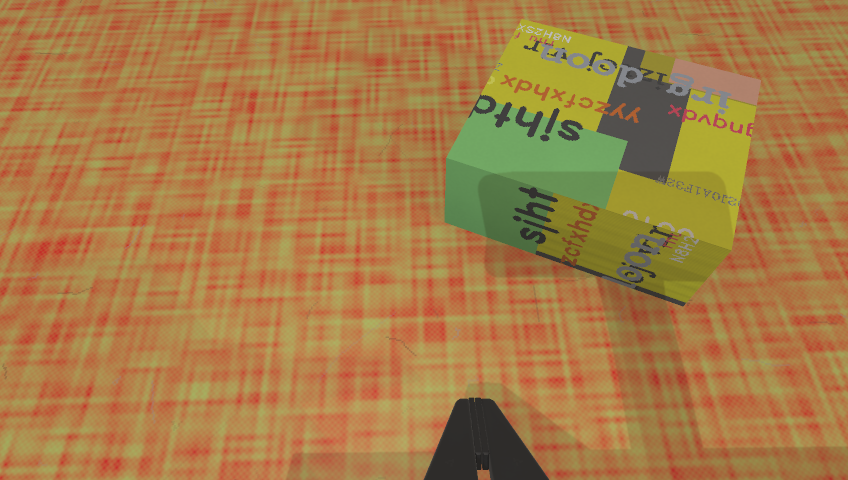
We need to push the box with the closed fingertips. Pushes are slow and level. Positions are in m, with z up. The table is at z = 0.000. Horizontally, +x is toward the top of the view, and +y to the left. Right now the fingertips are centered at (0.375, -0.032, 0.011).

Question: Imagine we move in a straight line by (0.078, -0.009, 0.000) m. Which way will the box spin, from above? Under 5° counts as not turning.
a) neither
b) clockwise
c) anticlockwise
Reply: b
